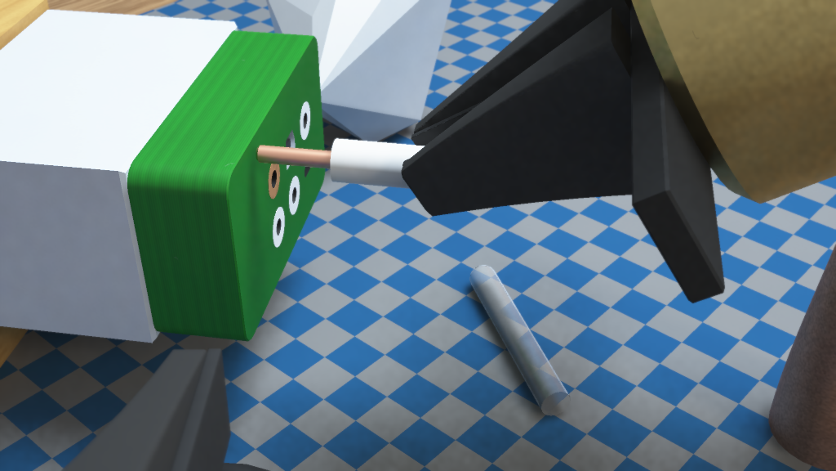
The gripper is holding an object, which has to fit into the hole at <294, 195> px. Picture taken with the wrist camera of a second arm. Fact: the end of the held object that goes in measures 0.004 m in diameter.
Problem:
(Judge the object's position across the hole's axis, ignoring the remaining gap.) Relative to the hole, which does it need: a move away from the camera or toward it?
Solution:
away
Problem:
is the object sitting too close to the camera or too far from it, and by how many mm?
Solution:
too close to the camera, 40 mm
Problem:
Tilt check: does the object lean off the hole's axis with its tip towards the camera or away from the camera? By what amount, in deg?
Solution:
Towards, 1 degree
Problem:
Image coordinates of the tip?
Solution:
[257, 153]
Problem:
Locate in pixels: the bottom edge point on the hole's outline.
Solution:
[293, 203]
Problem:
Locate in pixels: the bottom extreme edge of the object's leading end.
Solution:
[257, 159]
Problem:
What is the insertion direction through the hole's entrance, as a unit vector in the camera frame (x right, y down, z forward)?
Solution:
[-0.99, -0.09, 0.14]
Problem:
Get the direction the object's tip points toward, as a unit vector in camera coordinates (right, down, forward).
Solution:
[-0.99, -0.09, 0.13]
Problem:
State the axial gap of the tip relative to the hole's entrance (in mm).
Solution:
1 mm
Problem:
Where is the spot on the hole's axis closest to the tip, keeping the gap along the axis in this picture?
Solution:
[299, 195]
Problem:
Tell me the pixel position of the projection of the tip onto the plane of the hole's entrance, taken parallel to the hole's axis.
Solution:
[251, 153]
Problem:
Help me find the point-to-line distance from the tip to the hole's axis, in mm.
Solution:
41 mm
